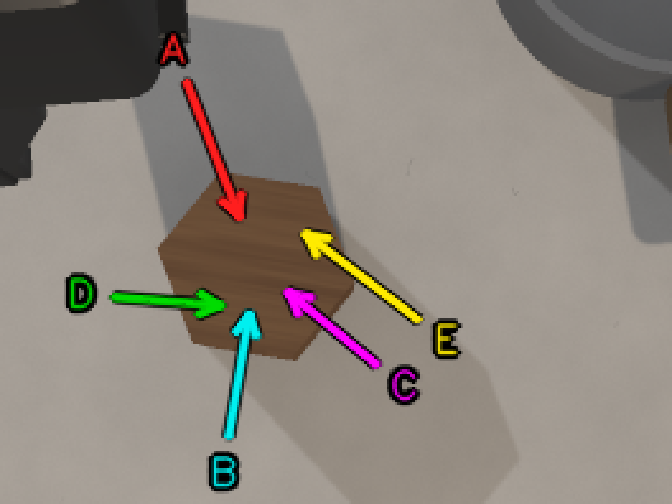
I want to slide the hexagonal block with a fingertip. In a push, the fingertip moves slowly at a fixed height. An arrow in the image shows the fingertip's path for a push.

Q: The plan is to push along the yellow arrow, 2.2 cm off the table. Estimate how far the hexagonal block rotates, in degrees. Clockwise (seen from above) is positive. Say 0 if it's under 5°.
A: -40
